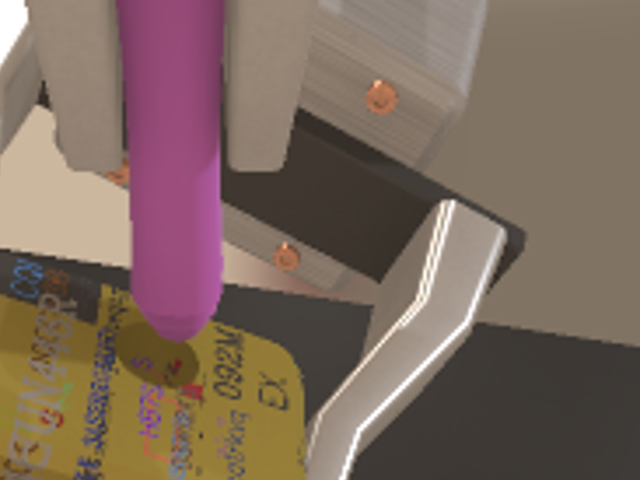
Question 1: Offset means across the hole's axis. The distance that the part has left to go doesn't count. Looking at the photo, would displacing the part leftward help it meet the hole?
Yes
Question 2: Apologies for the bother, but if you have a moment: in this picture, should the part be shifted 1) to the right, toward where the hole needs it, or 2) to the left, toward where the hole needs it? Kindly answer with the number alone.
2
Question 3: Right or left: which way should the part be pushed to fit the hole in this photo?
It should be pushed to the left.
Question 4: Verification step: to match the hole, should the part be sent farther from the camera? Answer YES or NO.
NO
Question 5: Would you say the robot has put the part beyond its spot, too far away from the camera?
Yes
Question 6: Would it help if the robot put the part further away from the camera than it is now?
No
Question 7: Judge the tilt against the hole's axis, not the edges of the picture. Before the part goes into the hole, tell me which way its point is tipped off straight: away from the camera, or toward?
Away
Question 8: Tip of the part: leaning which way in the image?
Right
